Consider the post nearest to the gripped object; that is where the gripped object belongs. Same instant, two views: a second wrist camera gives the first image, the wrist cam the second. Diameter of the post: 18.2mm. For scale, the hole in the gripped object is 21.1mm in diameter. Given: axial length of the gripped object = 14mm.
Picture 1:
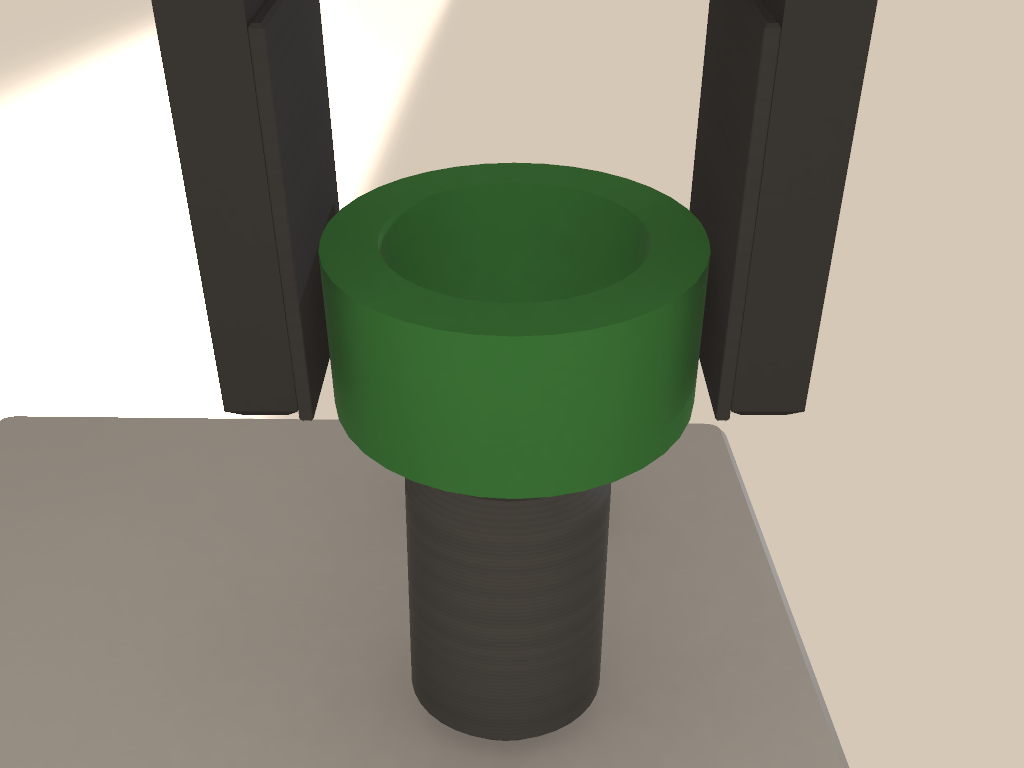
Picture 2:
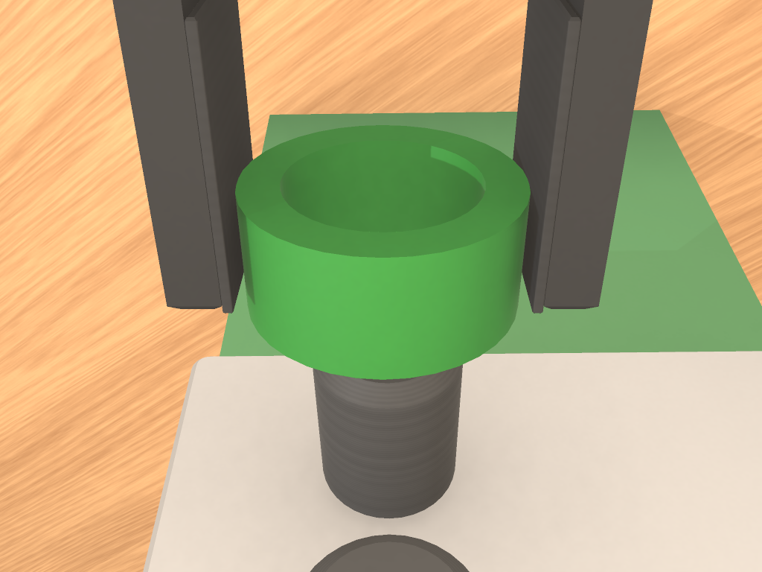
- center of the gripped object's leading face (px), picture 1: x=514, y=387
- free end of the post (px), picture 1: x=508, y=458
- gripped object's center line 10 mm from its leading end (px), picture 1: x=514, y=283
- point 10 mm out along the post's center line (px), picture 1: x=509, y=353
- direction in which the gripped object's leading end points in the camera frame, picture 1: [0.00, 0.84, 0.55]
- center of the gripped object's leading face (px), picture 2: x=382, y=294
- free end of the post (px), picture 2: x=387, y=338
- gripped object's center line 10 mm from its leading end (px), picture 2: x=382, y=216
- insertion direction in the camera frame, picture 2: [0.01, 0.75, 0.66]
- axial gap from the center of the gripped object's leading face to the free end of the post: 0.007 m
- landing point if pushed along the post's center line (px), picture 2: x=383, y=338
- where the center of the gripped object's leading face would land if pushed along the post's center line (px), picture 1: x=513, y=458

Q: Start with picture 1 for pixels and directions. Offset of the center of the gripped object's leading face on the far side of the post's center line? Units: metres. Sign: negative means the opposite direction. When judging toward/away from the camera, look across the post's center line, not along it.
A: 0.000

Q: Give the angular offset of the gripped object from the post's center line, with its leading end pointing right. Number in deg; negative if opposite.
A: 1

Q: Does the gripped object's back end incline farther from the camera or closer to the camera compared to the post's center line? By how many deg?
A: 8° closer

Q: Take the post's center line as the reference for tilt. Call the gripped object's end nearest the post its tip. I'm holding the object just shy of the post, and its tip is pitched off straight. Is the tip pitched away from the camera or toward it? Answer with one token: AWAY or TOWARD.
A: AWAY
